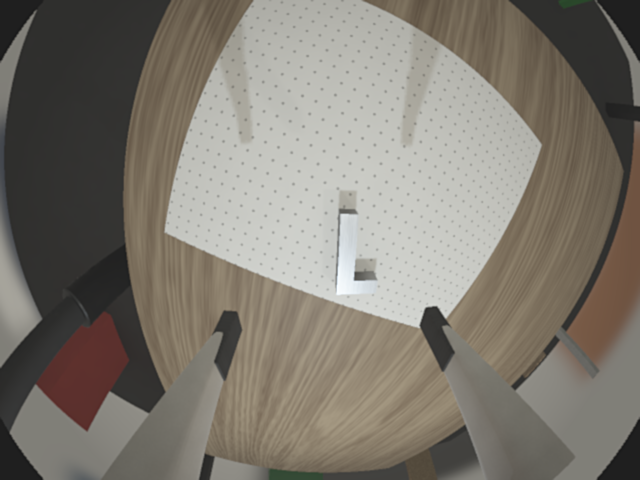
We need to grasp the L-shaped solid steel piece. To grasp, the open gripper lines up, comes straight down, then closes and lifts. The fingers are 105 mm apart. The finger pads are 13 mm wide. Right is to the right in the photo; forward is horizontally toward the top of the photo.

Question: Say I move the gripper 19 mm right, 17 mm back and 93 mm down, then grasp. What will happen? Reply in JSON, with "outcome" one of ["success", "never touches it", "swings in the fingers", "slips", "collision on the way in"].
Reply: {"outcome": "success"}
